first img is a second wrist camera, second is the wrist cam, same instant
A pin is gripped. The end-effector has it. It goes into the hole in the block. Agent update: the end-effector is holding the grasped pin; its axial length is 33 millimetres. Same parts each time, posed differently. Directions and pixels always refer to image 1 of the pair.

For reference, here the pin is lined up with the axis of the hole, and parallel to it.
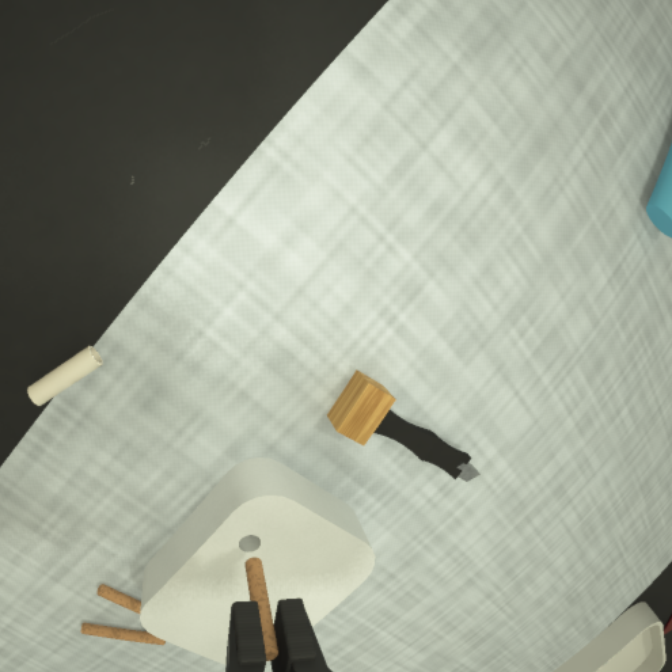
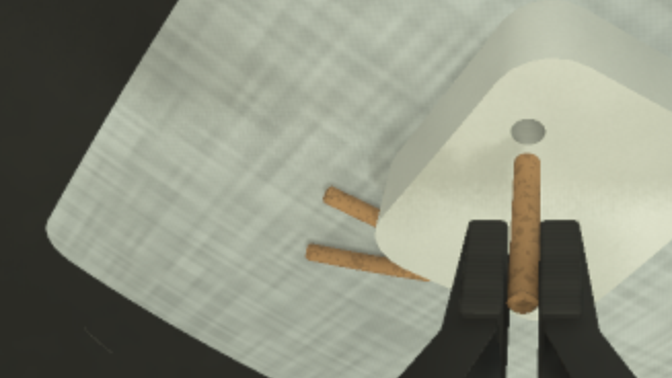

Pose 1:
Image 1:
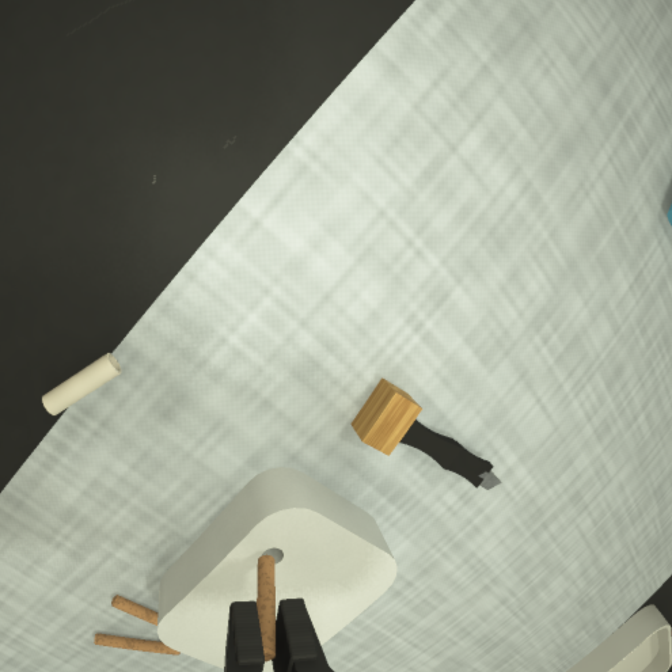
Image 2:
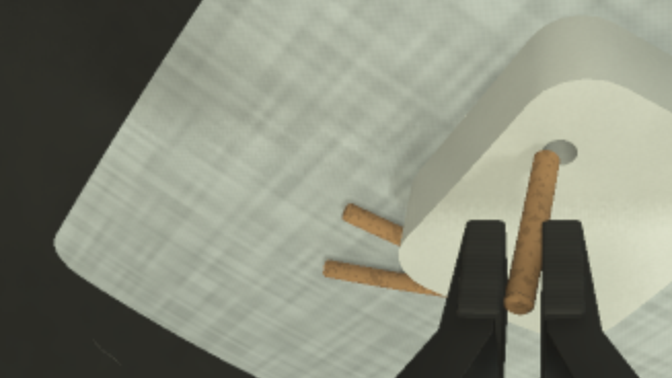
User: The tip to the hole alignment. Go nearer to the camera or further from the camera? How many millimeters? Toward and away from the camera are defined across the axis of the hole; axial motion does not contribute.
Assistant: 1.9 mm further

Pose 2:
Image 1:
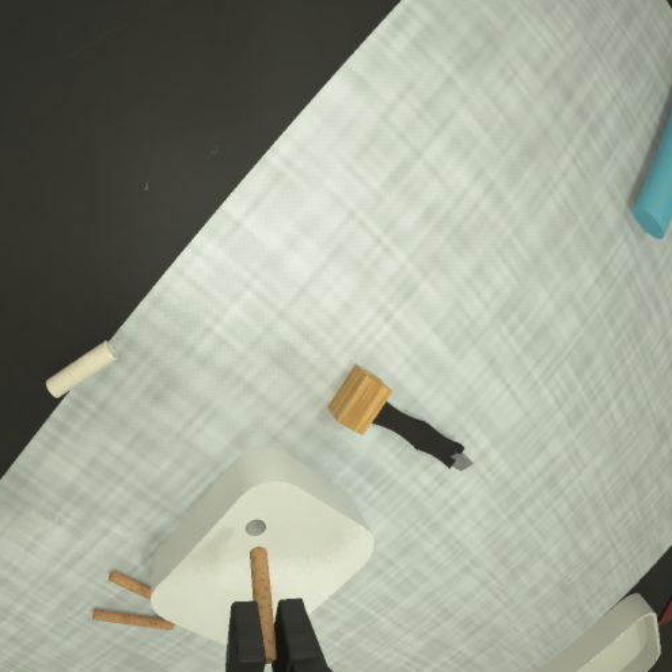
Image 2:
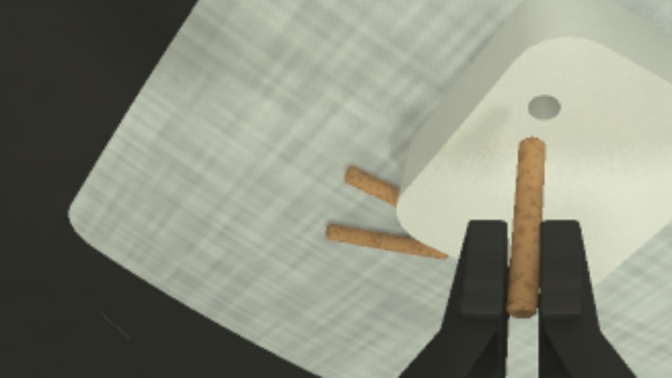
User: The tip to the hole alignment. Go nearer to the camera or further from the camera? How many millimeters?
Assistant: 6.5 mm further
